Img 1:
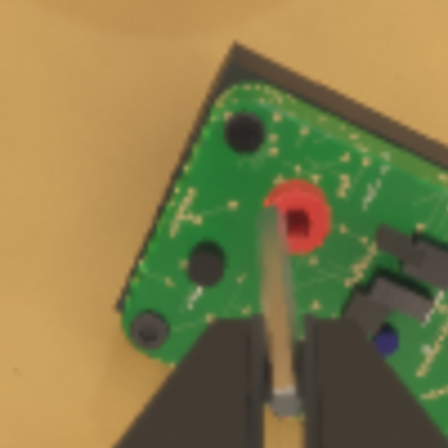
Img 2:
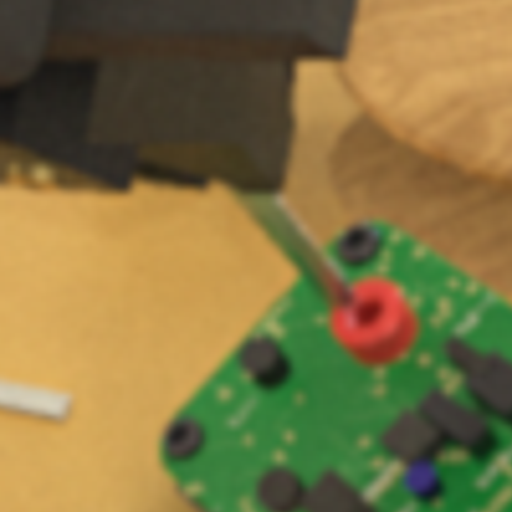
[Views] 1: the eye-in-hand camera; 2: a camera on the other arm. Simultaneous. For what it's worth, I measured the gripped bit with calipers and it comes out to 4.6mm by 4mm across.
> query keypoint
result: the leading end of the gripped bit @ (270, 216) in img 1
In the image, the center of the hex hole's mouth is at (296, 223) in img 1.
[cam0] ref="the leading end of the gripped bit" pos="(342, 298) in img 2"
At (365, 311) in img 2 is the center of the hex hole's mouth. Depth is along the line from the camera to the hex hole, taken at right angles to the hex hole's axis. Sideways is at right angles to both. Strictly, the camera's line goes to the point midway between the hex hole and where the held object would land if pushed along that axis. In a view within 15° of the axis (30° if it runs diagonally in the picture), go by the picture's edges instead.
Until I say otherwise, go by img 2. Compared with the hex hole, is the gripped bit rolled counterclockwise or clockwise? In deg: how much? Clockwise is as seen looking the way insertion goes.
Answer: Hard to tell from this view: somewhere between 24 deg clockwise and 14 deg counterclockwise. I'd look again from closer, or from another side.
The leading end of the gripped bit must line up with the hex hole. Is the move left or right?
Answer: Right
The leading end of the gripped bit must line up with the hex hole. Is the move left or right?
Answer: Right
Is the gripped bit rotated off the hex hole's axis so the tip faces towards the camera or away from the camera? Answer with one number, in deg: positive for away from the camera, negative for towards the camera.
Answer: 5
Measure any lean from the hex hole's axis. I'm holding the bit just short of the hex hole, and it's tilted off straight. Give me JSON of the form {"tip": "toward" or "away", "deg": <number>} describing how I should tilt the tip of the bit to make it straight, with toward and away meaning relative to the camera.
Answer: {"tip": "toward", "deg": 5}
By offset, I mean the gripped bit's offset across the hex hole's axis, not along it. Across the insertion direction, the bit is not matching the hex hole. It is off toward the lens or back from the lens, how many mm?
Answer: Back from the lens, 4.1 mm.
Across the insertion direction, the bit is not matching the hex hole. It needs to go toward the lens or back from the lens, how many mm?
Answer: Toward the lens, 4.1 mm.
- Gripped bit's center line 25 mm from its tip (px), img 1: (276, 287)
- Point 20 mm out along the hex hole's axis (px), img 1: (297, 269)
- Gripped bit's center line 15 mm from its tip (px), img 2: (303, 252)
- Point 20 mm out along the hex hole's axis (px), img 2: (312, 236)
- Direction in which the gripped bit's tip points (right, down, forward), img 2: [0.49, 0.26, 0.83]
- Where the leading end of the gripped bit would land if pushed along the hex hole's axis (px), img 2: (342, 299)
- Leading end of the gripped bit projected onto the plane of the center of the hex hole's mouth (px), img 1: (270, 215)
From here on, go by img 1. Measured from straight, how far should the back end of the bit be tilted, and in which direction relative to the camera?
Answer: 5°, toward the camera
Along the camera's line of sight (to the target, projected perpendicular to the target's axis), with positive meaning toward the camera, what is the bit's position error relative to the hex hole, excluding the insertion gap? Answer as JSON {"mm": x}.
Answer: {"mm": 1.4}
